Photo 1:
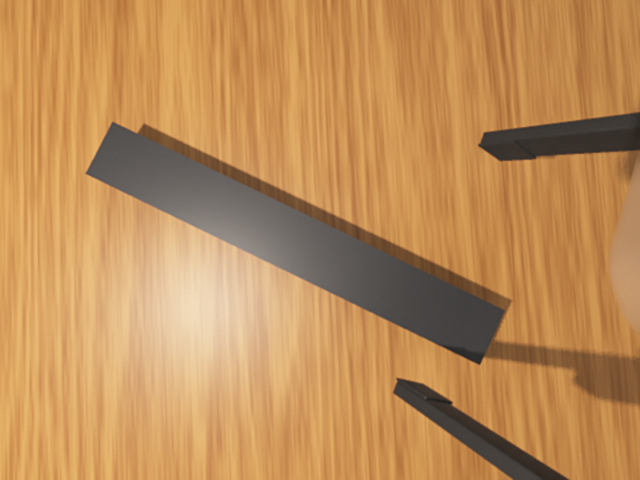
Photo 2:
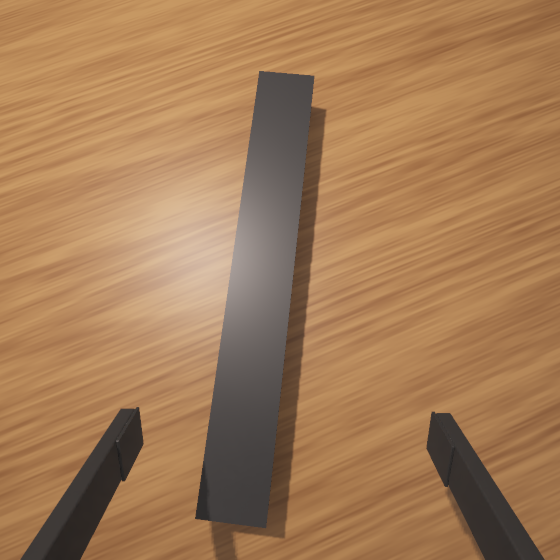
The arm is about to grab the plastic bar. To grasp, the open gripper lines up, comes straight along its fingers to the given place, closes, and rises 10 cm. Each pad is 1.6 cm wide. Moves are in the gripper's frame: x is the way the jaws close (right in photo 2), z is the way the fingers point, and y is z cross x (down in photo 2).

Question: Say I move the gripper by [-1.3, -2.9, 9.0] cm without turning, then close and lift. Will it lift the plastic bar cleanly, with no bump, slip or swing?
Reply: Yes.
